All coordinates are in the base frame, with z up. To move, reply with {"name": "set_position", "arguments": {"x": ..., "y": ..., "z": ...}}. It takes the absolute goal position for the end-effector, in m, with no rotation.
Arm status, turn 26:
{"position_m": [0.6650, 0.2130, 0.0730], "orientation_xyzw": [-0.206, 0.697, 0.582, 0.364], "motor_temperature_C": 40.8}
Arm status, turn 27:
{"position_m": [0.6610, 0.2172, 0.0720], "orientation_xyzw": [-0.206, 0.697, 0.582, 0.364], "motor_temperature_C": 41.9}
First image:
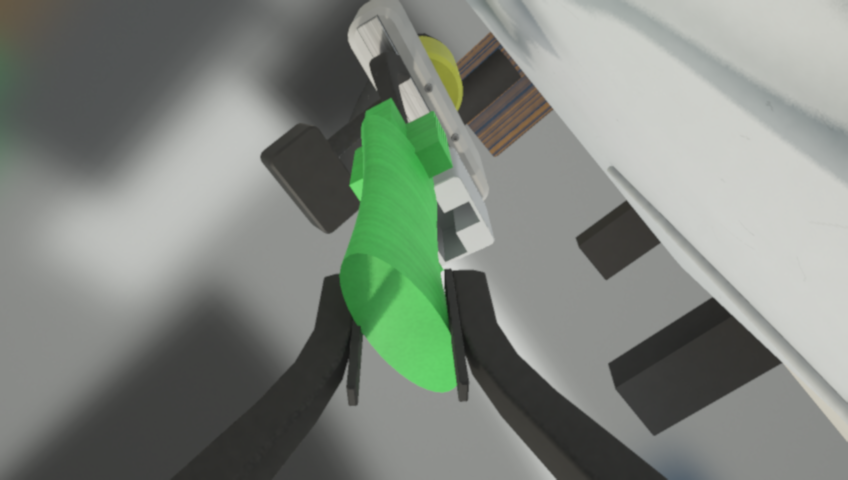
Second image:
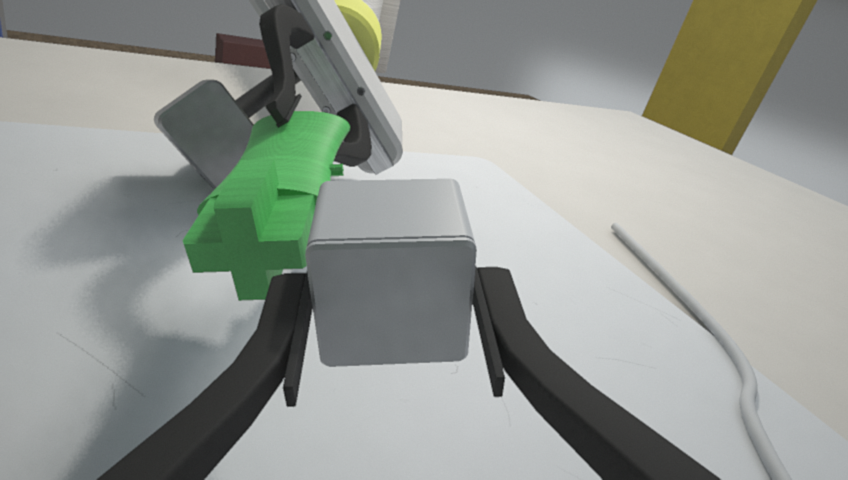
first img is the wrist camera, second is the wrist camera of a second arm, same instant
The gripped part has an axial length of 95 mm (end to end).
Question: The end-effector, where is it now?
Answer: [0.6610, 0.2172, 0.0720]

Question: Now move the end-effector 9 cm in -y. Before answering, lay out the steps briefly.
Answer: Now at [0.6610, 0.2172, 0.0720]
Move by [0.0000, -0.0900, 0.0000]
x: 0.6610 + 0.0000 = 0.6610
y: 0.2172 - 0.0900 = 0.1272
z: 0.0720 + 0.0000 = 0.0720
Answer: {"name": "set_position", "arguments": {"x": 0.6610, "y": 0.1272, "z": 0.0720}}

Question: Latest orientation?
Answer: [-0.206, 0.697, 0.582, 0.364]
